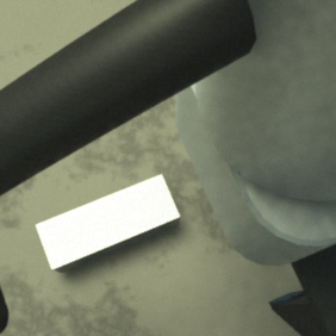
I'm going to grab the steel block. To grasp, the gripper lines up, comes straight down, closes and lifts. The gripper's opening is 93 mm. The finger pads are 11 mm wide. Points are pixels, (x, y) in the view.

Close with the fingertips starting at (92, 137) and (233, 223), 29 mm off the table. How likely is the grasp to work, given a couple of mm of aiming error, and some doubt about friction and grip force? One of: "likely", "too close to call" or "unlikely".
unlikely
